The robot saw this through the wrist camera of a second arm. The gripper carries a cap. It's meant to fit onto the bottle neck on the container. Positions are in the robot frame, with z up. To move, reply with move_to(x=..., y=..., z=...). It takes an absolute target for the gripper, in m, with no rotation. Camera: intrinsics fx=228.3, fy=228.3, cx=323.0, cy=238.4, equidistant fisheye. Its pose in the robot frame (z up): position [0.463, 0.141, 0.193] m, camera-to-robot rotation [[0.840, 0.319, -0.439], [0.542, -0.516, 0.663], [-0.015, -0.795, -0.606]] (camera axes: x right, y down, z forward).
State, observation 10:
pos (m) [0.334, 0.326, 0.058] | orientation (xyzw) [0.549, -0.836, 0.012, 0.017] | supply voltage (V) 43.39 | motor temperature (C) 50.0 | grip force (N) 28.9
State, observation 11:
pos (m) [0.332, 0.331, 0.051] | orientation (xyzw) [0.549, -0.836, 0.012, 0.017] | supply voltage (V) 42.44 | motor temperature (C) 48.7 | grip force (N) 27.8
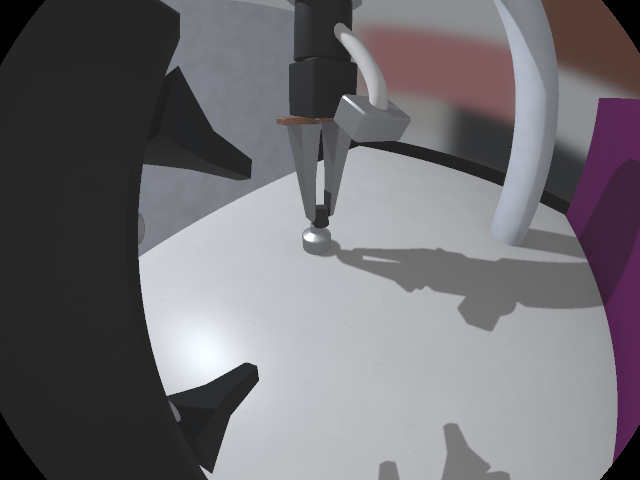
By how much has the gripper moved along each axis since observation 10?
[-0.002, 0.005, -0.007]

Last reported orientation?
[0.549, -0.836, 0.012, 0.017]
